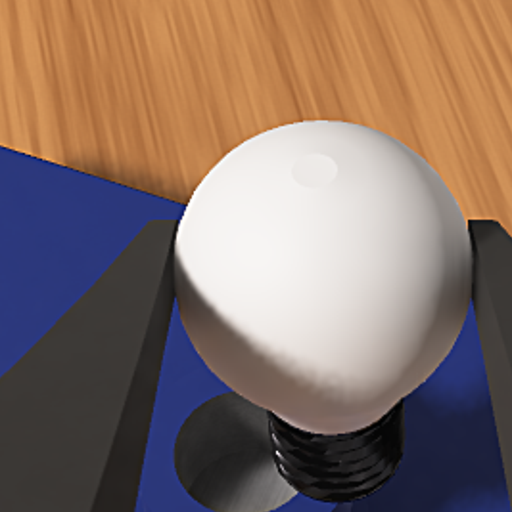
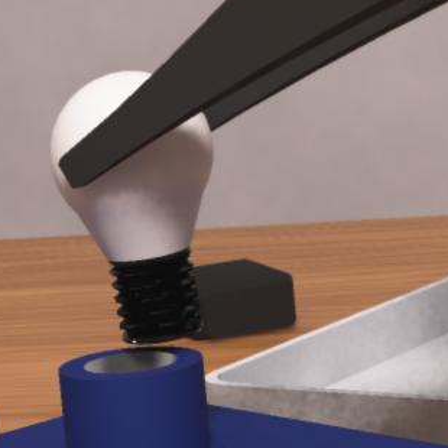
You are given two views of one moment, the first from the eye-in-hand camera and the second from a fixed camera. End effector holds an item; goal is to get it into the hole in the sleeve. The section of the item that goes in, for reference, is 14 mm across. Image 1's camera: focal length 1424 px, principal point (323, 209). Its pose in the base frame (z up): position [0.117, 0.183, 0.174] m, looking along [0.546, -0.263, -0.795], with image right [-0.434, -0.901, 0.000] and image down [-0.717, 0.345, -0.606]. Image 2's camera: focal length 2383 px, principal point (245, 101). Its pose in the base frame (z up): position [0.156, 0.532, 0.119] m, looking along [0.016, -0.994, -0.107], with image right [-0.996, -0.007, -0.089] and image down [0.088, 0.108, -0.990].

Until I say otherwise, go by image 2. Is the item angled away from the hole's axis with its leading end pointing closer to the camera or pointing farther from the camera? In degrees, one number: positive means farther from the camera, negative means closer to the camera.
1
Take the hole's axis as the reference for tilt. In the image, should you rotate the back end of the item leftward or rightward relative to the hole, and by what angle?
Rightward, 4°
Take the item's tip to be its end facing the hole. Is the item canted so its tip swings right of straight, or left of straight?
Right
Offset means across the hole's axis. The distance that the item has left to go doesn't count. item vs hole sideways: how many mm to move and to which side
6 mm, left
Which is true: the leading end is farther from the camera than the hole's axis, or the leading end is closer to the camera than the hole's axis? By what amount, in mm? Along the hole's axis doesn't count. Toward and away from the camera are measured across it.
Farther, 8 mm
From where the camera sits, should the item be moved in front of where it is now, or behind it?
in front
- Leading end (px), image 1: (338, 447)
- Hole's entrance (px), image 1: (244, 451)
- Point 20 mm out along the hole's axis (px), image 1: (234, 351)
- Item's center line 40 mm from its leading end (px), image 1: (316, 196)
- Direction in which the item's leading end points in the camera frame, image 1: [0.05, 0.65, 0.76]
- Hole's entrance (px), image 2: (130, 362)
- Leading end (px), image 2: (162, 334)
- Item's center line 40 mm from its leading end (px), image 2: (121, 92)
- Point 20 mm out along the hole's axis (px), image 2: (118, 238)
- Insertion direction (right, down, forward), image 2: [0.09, 0.99, 0.11]
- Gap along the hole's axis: 2 mm
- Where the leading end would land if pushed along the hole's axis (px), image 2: (164, 348)
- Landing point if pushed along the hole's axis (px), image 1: (338, 457)
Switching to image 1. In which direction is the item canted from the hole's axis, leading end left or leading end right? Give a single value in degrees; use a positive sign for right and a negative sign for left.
3
